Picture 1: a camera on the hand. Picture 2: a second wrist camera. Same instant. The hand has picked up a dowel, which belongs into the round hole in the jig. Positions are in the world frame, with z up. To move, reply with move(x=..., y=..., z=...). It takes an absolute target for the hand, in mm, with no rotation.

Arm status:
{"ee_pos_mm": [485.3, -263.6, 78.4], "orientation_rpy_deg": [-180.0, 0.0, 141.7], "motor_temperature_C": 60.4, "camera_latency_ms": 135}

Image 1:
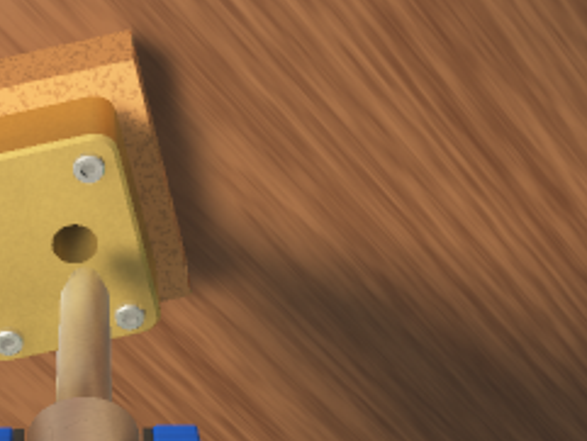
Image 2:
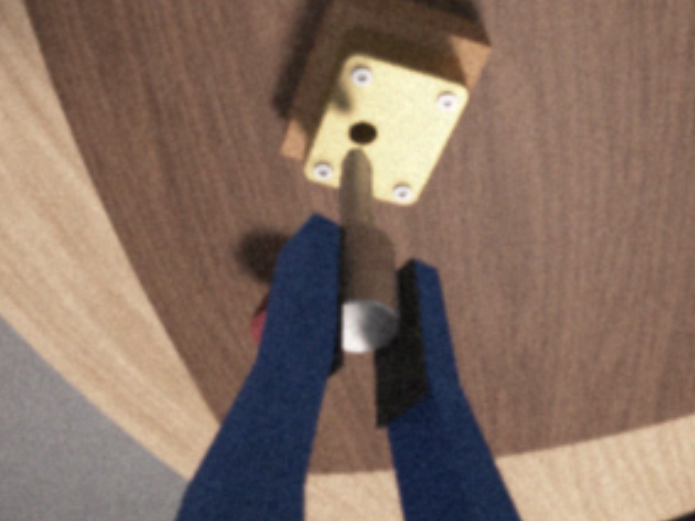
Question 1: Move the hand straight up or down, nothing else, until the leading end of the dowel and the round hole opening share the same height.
move(x=485.3, y=-263.6, z=67.9)
